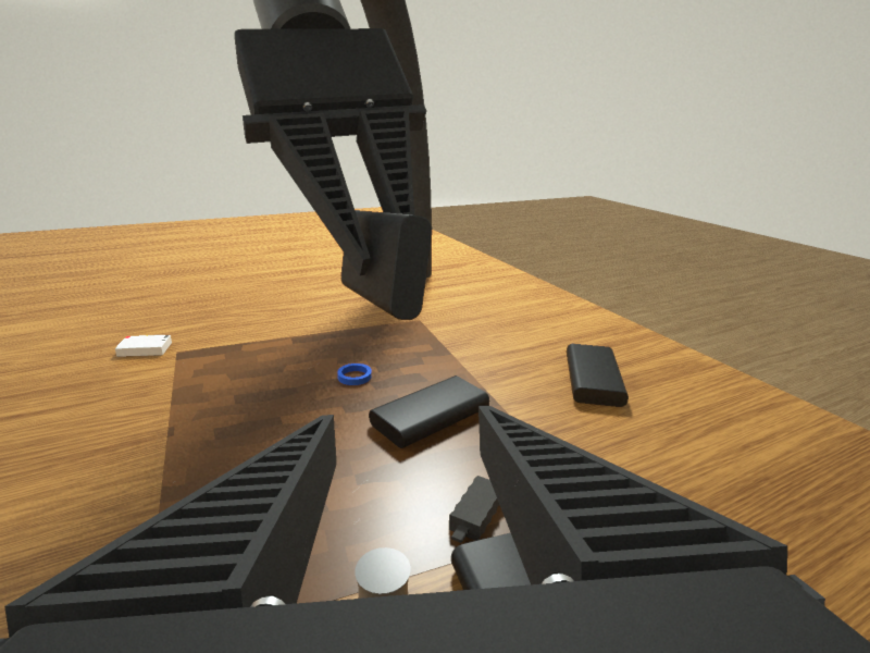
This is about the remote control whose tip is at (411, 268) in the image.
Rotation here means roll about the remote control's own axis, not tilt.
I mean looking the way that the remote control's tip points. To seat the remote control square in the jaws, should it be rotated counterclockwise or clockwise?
clockwise
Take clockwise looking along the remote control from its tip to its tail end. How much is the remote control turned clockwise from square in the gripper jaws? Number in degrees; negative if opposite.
15
